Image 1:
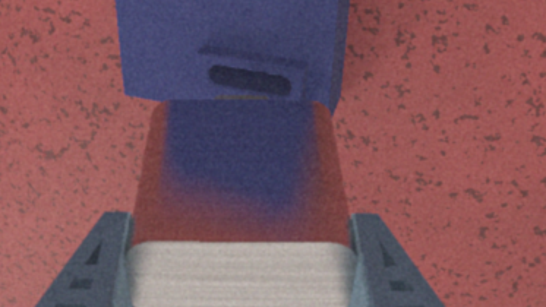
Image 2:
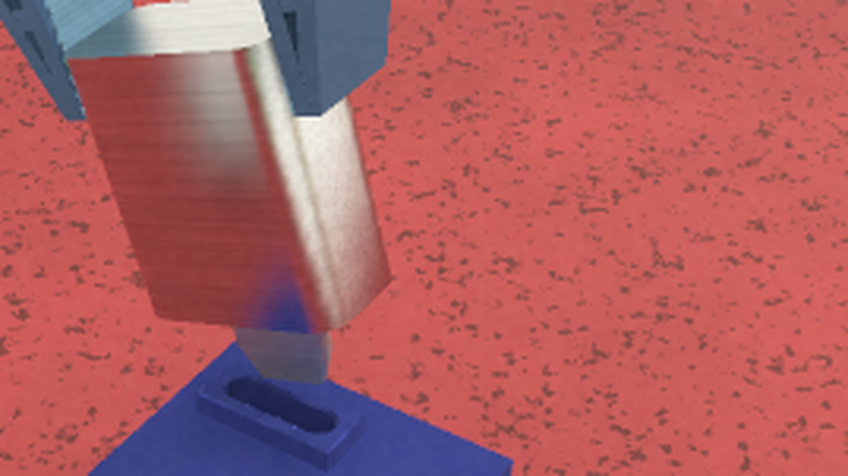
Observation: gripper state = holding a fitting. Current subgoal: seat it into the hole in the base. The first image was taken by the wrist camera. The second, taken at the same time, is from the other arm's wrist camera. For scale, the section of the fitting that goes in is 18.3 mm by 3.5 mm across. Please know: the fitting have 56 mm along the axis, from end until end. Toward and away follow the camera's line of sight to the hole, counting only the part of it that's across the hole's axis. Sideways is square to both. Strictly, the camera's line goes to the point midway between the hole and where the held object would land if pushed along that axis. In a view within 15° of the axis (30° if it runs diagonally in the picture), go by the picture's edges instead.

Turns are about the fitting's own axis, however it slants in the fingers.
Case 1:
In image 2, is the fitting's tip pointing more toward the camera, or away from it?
Away
